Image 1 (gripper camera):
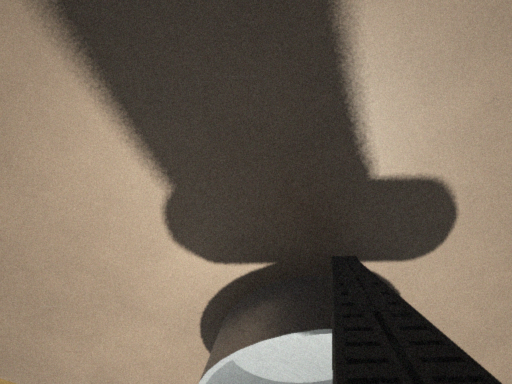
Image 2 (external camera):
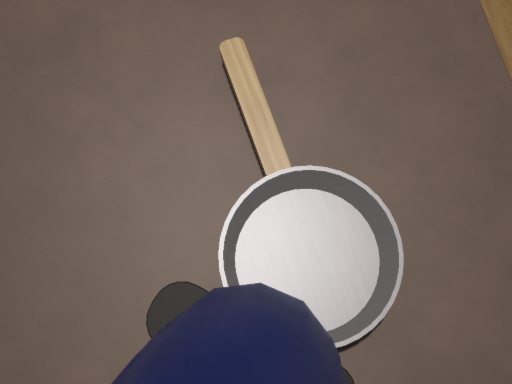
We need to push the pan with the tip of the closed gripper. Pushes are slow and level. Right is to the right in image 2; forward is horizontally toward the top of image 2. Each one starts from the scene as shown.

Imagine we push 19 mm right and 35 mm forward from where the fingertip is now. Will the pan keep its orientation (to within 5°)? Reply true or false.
true

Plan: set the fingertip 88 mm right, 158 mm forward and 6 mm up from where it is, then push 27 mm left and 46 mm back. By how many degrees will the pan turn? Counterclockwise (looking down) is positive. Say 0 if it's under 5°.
0
